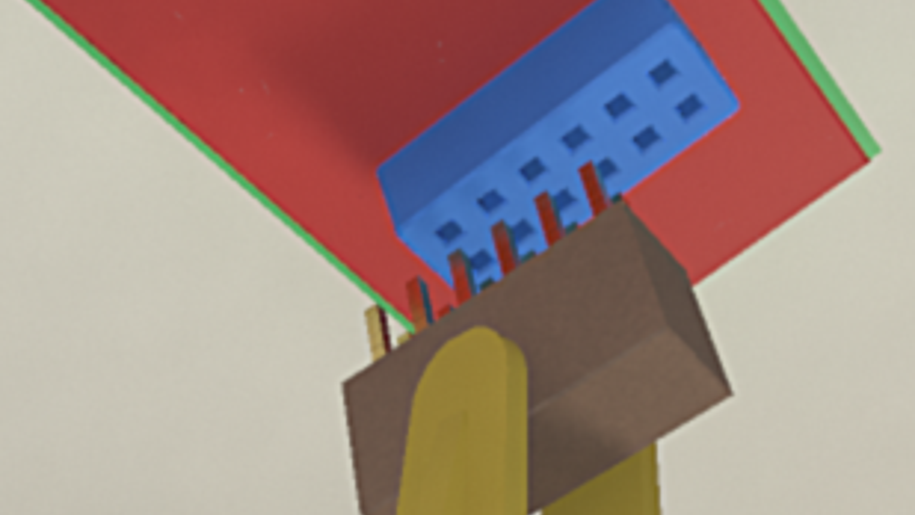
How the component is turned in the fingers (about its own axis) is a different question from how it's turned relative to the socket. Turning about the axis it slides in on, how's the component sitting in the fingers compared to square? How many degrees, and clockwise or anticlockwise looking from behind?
12 degrees clockwise
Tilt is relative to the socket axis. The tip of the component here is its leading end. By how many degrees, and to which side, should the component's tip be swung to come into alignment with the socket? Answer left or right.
5 degrees, left
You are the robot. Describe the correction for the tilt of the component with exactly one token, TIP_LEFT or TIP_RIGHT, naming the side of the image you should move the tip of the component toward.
TIP_LEFT
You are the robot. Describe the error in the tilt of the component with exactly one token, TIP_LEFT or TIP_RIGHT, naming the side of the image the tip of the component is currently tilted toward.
TIP_RIGHT
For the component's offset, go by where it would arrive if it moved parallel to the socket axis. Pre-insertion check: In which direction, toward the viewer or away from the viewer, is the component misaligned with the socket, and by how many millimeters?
Away from the viewer, 3 mm
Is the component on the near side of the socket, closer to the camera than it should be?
No
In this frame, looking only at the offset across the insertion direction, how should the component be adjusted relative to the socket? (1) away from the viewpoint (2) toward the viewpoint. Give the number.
2
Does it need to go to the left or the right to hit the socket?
right
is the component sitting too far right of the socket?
no
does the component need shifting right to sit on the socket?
yes
